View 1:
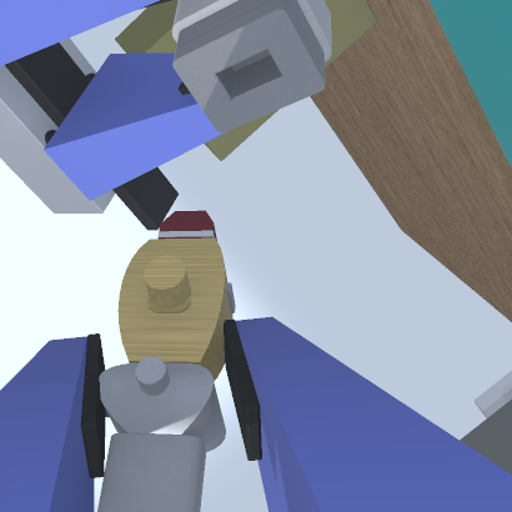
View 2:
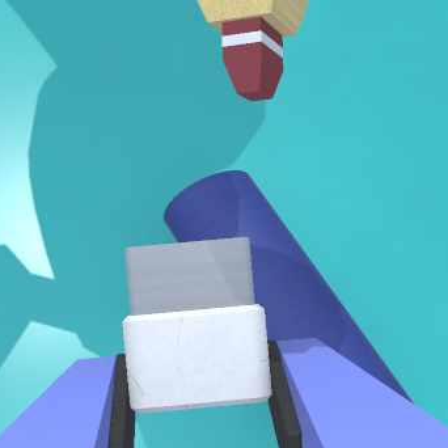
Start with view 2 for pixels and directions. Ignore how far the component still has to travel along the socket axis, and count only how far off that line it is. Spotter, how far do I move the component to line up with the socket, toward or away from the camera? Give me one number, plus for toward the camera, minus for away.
-18.3 mm

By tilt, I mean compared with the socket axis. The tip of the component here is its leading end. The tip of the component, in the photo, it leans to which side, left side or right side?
left

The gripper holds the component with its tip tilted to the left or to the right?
The tip is tilted to the left.

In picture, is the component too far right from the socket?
Yes

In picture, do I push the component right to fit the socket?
No

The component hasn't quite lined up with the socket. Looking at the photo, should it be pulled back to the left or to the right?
It should be pulled back to the left.

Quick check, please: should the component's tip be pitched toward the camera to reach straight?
Yes

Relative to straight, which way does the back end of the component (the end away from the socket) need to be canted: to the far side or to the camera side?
Far side

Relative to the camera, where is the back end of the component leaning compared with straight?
Toward the camera
